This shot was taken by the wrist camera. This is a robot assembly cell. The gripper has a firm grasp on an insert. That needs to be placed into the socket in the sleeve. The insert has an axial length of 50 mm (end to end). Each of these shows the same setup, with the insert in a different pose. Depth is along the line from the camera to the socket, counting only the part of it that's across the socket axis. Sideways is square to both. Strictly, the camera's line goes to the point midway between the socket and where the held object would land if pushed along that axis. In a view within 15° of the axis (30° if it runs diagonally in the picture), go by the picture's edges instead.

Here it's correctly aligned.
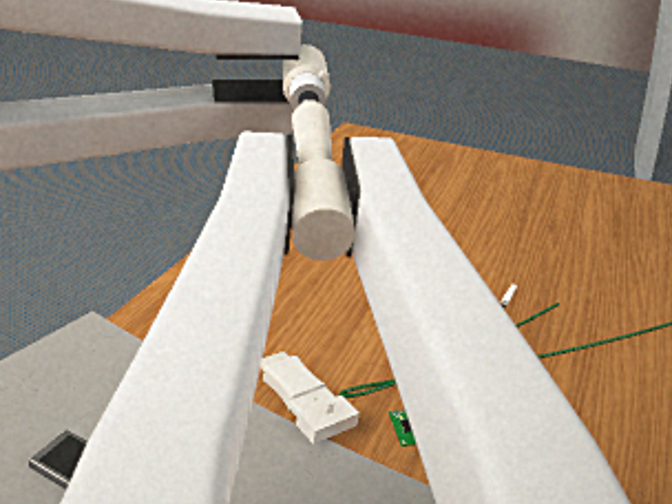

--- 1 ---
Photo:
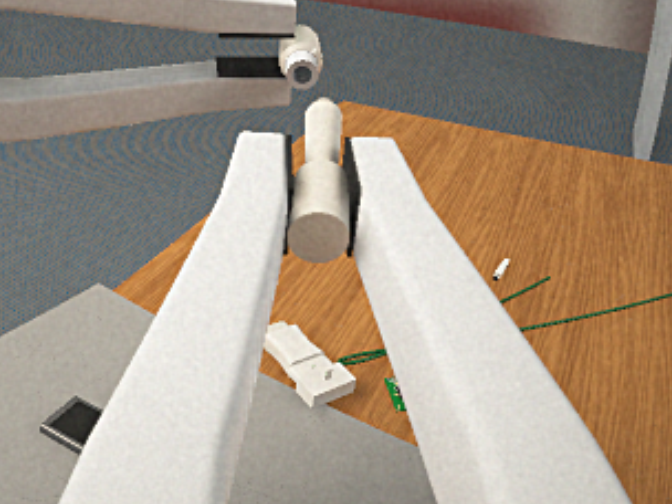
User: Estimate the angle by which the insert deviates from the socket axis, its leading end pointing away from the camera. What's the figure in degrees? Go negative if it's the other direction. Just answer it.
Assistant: 1.0
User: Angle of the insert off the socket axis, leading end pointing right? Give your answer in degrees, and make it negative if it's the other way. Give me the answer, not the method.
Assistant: 4.5
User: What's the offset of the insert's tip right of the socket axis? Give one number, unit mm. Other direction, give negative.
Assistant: 4.0
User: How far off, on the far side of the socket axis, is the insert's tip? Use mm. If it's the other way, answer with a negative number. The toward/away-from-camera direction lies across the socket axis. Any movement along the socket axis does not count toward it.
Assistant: -1.7
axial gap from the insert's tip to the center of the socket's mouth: 23.1 mm

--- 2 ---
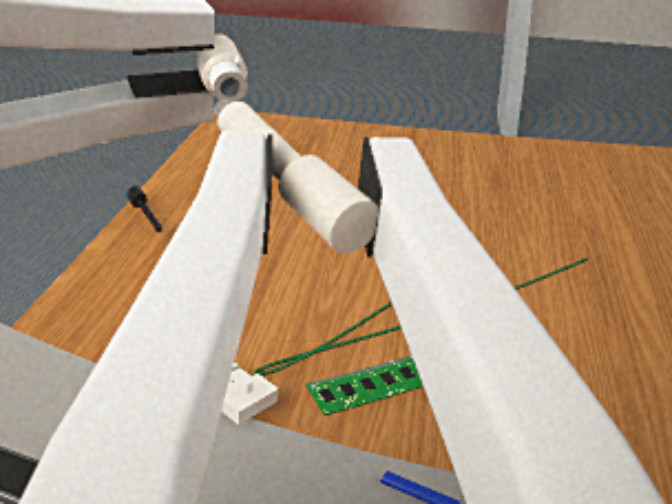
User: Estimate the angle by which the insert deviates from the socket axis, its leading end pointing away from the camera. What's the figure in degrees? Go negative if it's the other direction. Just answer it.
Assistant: -6.6
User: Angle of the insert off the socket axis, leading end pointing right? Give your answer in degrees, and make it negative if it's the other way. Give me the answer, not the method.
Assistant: -14.5
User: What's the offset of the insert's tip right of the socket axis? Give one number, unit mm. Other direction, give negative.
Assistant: -3.2
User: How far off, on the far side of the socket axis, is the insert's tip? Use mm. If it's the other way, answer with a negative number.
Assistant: -1.5
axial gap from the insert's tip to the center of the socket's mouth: 11.7 mm

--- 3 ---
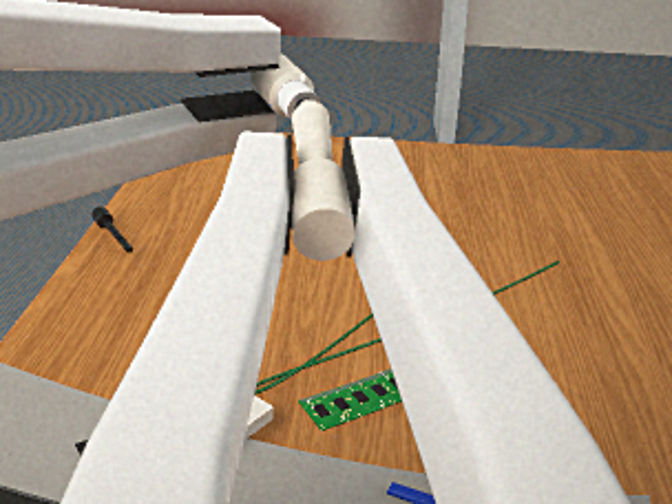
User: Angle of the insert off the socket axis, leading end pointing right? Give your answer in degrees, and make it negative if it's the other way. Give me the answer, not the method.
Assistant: 13.9
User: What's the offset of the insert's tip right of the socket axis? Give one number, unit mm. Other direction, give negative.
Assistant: 0.8
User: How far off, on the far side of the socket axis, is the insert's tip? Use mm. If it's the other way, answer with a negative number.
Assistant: -0.7
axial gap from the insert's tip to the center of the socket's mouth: 2.5 mm

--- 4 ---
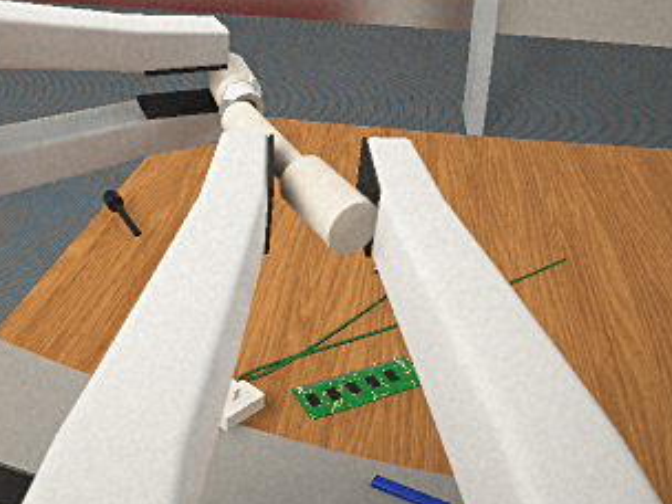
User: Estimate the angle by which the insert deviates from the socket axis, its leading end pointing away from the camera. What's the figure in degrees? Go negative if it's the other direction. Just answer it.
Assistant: -5.5
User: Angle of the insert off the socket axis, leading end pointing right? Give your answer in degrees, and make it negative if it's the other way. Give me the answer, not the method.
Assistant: -10.2
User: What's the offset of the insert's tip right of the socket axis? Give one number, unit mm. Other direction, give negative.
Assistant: -3.6
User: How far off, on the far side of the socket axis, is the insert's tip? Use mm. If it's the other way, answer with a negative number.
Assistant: -6.0
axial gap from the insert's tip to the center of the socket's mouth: 6.4 mm

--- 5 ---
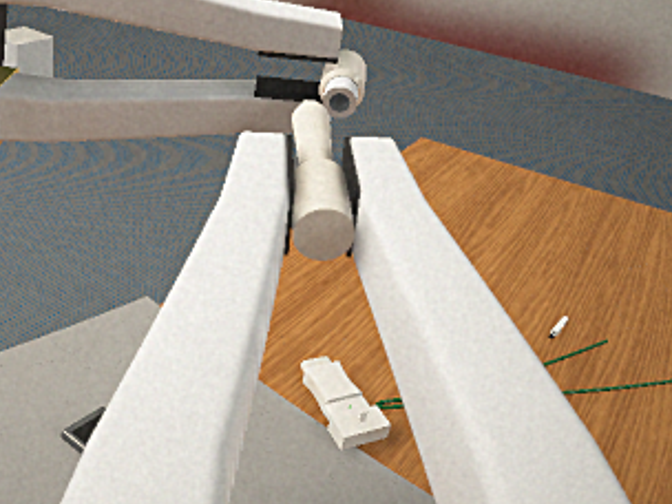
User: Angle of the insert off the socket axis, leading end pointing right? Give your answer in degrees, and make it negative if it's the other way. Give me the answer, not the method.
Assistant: -8.9
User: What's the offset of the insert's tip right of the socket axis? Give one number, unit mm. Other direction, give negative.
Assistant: -6.4
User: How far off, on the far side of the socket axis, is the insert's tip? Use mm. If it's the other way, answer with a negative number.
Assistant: -1.7
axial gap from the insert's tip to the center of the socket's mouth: 10.7 mm

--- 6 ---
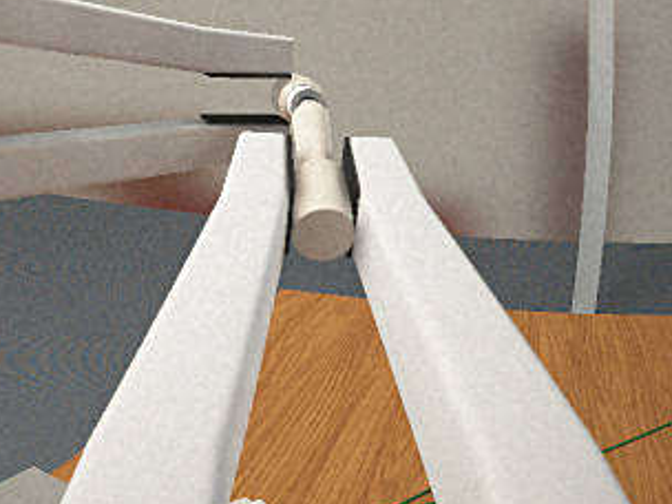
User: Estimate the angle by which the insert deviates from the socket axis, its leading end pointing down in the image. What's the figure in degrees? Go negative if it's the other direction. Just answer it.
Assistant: -16.2
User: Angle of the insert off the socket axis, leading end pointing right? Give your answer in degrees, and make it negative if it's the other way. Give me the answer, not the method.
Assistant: 6.4
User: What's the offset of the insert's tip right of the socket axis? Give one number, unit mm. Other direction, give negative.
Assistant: 0.0
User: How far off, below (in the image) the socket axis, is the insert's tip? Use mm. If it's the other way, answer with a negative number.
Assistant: 0.1
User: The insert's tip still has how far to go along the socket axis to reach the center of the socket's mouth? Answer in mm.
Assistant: Unclear when looking along the axis: probably 0 to 15 mm. A side view would help.

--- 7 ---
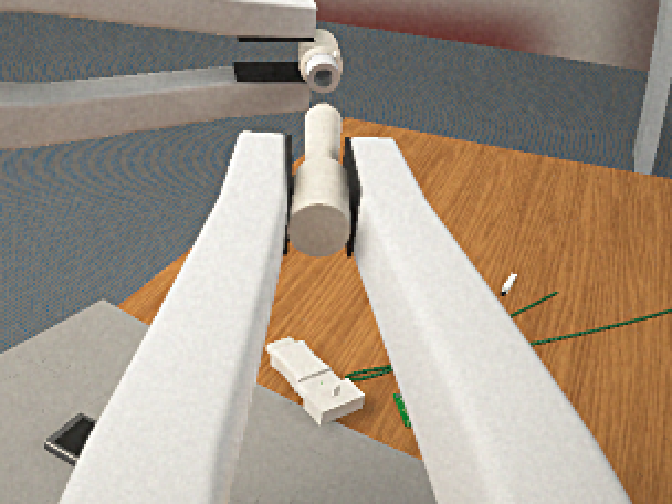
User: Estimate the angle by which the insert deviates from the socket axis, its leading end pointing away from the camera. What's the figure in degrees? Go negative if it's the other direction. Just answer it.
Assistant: 2.7
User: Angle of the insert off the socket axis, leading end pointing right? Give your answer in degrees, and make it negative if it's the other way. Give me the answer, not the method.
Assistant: 4.1
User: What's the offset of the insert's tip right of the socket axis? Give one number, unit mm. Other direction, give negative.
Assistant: -1.4
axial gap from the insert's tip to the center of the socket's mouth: 19.7 mm
